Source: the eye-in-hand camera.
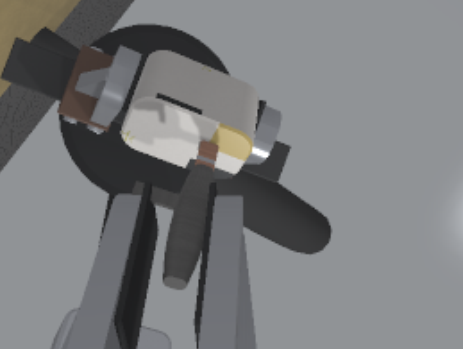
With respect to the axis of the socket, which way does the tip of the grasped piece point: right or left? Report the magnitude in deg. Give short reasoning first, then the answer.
Tip at [208, 146]
30 mm back along its center line: [179, 263]
If it were straight, that would be at [186, 265]
The difference has a component of 6.7 px left
At about 5.7 px/mm, that's 6.7 / 5.7 = 1.2 mm
Its rear end leans asin(1.2 / 30) = 2° that way, so its tip points right
Answer: 2 degrees right
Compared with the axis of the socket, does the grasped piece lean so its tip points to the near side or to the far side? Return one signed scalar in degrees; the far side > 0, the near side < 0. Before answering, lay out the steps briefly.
Tip at [208, 146]
30 mm back along its center line: [179, 263]
If it were straight, that would be at [186, 265]
The difference has a component of 0.7 px to the near side
At about 3.21 px/mm, that's 0.7 / 3.21 = 0.2 mm
Its rear end leans asin(0.2 / 30) = 0° that way
Answer: 0
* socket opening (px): [207, 148]
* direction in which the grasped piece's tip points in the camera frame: [0.11, -0.72, 0.69]
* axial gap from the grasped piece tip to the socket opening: 0.7 mm
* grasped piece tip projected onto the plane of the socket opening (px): [209, 144]
